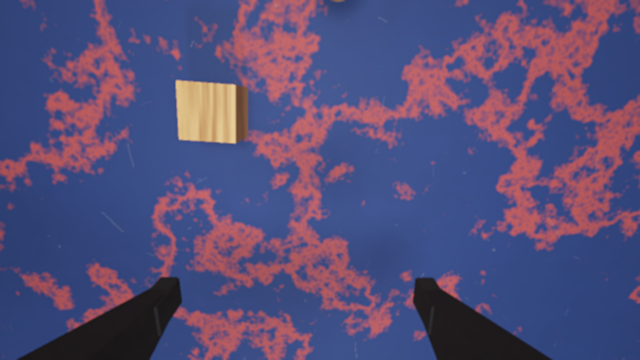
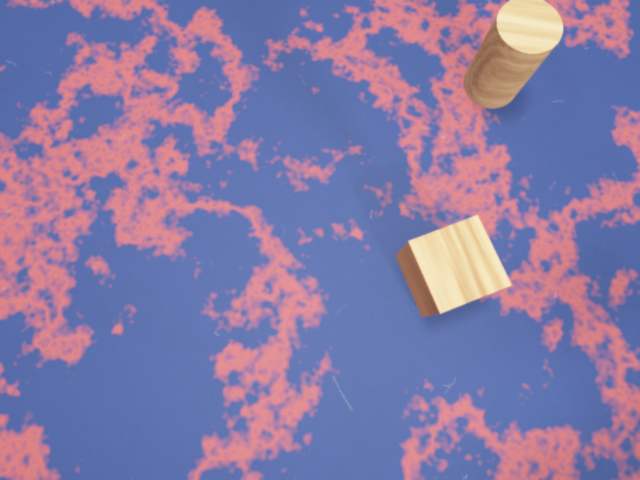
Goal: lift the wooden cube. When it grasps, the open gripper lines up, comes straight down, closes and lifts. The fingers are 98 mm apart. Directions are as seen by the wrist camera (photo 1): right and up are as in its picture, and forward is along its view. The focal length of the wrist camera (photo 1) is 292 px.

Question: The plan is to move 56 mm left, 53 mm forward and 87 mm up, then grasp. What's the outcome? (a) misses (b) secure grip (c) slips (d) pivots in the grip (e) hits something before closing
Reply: b
